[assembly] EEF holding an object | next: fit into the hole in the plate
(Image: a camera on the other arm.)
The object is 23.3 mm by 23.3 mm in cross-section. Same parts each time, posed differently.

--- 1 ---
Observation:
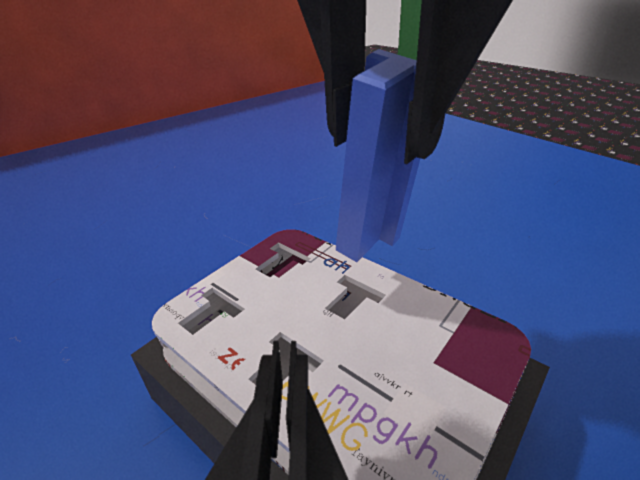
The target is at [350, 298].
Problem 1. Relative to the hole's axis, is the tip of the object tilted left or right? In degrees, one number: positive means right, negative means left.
-6
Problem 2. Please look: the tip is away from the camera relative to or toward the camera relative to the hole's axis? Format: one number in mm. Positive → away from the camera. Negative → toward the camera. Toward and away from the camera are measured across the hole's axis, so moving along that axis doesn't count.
3.6
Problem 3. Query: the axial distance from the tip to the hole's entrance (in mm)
29.0

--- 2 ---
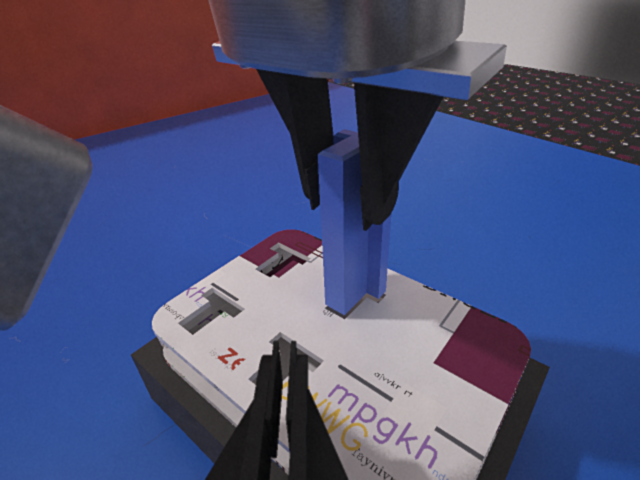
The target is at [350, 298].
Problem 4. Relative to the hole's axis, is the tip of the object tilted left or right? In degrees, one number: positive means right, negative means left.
0
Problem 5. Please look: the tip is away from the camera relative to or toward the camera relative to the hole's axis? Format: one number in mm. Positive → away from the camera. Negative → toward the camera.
0.0
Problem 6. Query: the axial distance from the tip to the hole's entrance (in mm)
1.1

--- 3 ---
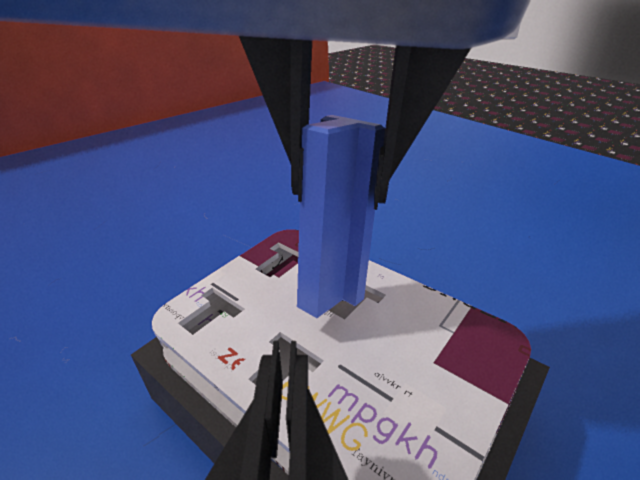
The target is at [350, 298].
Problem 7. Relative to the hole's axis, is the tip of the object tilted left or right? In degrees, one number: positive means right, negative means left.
-5
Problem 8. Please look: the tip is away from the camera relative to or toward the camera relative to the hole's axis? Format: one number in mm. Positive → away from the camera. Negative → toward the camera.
-12.8
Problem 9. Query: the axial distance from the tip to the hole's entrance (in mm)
10.5

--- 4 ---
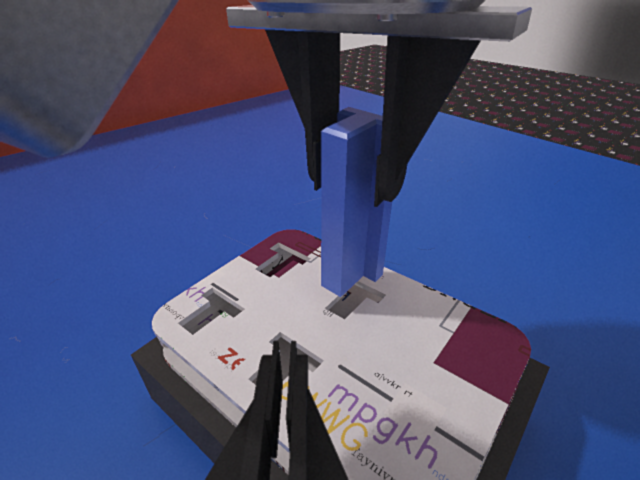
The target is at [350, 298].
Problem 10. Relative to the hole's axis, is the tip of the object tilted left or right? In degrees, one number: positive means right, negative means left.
-2
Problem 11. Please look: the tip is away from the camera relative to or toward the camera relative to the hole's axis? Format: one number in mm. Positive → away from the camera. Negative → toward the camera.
3.1
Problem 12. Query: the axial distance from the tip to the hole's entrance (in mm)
9.0

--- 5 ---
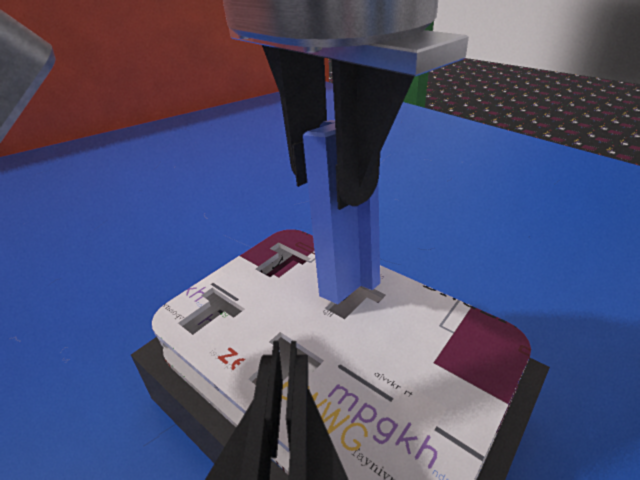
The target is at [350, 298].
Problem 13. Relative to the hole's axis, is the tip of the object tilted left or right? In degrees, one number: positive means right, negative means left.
3
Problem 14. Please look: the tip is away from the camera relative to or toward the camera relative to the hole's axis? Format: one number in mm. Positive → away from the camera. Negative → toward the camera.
1.6
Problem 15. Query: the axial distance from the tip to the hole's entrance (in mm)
3.8

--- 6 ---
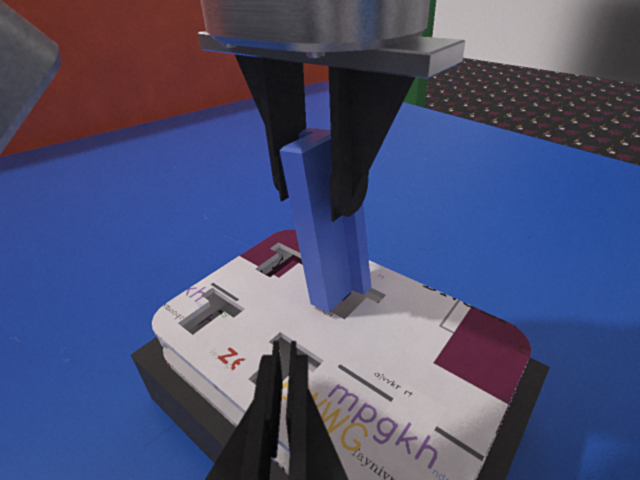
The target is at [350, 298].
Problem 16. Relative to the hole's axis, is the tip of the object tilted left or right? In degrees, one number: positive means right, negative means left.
6
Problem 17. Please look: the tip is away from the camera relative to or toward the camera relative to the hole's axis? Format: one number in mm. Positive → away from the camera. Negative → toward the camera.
0.0
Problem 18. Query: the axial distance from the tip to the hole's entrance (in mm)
1.9

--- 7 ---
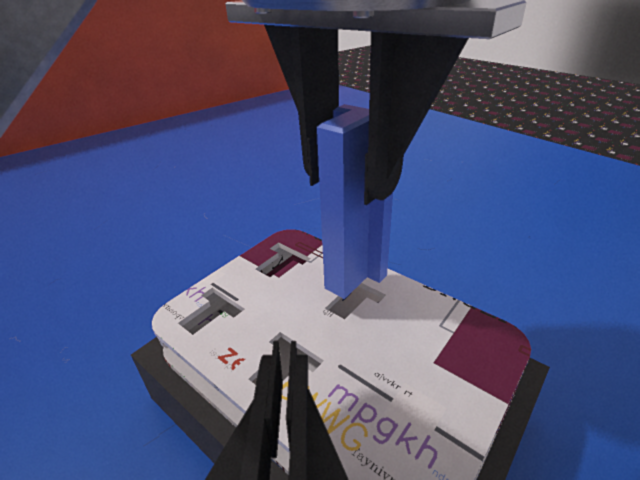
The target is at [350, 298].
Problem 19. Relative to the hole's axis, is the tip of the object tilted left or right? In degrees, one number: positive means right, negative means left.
0
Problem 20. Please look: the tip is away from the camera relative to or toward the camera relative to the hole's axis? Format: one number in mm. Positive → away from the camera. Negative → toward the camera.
0.0
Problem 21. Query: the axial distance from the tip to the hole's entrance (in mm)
10.5

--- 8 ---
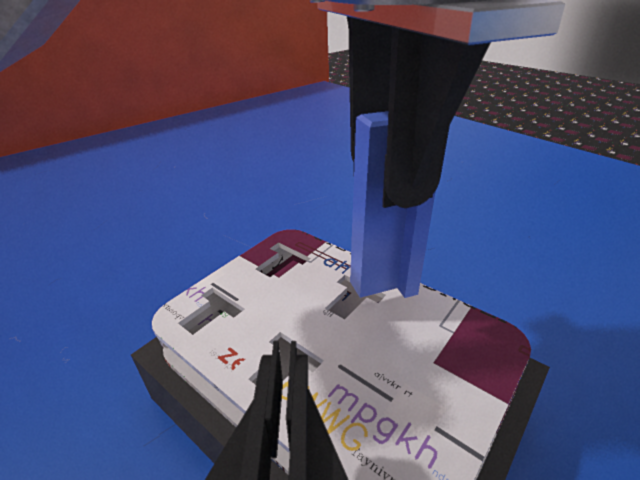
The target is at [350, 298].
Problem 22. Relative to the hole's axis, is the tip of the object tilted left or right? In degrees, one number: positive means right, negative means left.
-1
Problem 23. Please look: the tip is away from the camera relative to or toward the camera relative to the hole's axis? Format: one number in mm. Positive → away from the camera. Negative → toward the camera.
-3.6
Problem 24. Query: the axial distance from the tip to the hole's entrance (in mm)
12.0
